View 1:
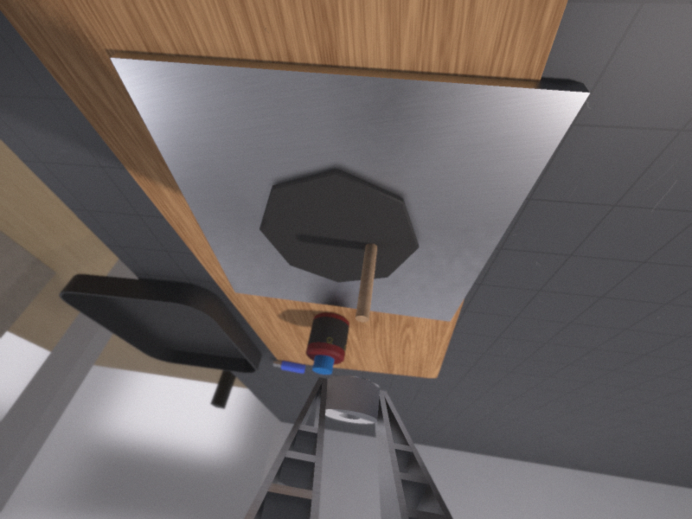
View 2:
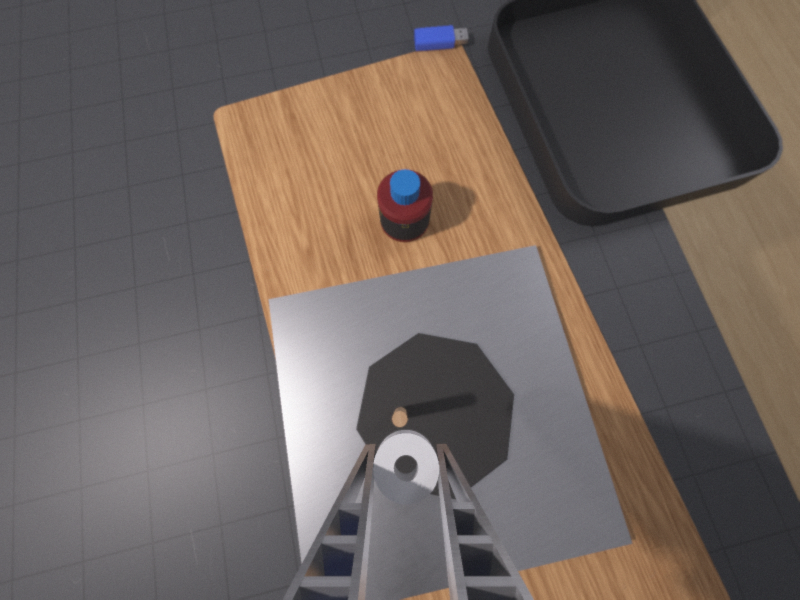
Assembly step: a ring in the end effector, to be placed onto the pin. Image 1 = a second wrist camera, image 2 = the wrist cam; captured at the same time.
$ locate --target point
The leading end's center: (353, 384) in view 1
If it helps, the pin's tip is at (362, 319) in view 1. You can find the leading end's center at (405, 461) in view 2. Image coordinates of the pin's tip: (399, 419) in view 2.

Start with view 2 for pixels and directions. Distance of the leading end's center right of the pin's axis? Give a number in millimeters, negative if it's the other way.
2.8
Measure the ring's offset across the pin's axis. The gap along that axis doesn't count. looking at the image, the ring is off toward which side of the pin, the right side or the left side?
the right side
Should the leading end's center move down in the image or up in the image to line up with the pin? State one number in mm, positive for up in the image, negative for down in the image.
13.1
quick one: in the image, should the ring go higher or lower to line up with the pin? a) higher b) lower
a
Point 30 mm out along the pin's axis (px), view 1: (355, 374)
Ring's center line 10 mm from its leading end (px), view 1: (350, 408)
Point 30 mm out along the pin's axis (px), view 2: (399, 424)
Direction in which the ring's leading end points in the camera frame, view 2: [0.01, 0.24, 0.97]
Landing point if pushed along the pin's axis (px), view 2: (405, 446)
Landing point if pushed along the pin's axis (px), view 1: (363, 307)
